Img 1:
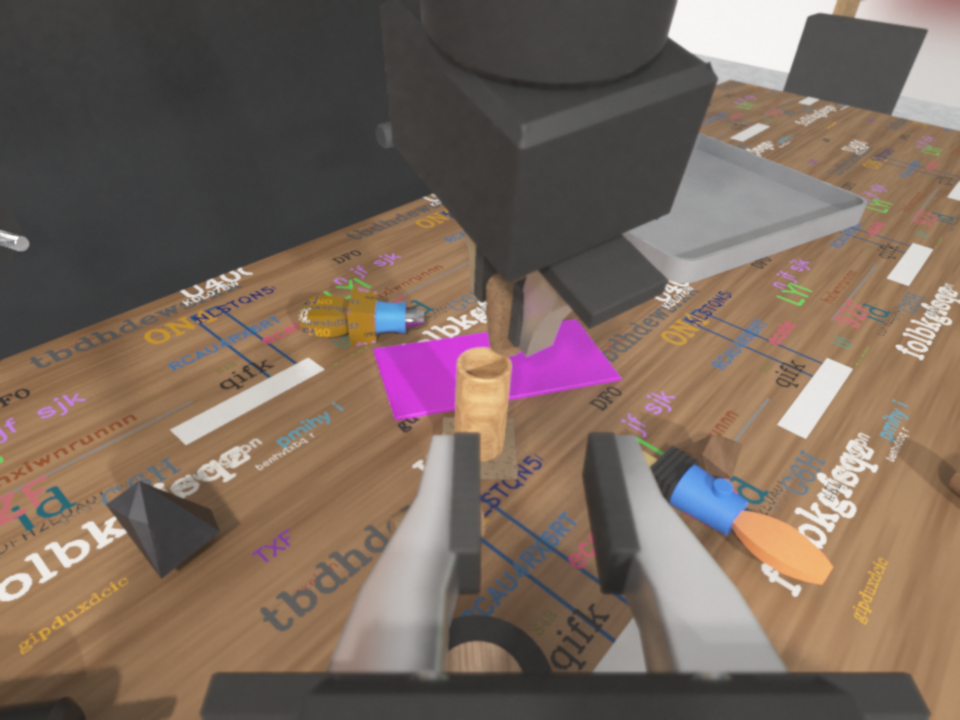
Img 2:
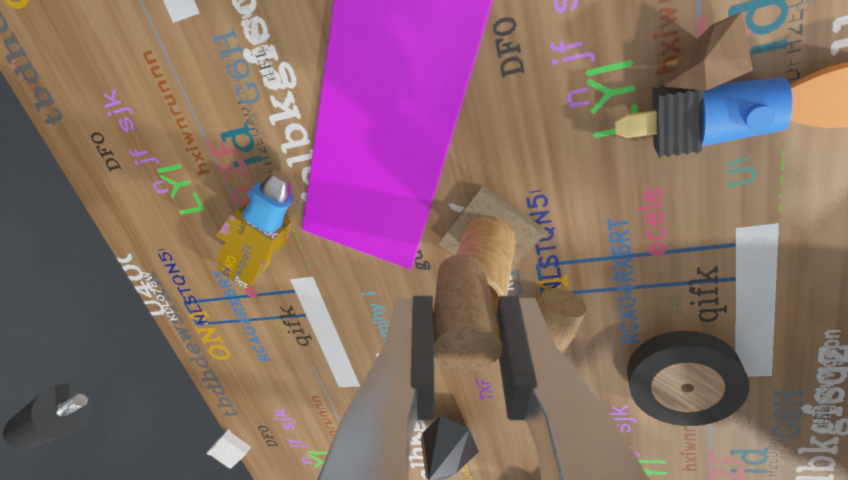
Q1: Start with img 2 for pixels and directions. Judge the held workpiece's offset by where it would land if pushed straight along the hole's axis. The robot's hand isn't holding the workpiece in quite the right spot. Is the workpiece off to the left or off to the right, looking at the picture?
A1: It's off to the left.
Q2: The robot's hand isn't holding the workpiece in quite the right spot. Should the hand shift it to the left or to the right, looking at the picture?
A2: It should shift it to the right.
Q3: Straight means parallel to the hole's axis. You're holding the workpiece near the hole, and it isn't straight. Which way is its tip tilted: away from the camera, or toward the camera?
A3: toward
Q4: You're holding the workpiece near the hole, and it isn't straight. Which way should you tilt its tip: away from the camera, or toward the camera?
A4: away
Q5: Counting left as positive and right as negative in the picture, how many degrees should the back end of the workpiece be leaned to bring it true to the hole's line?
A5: 15.3°
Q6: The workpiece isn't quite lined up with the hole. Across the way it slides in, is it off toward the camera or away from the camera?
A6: toward
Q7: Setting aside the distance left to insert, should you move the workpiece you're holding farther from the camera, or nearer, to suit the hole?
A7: Farther
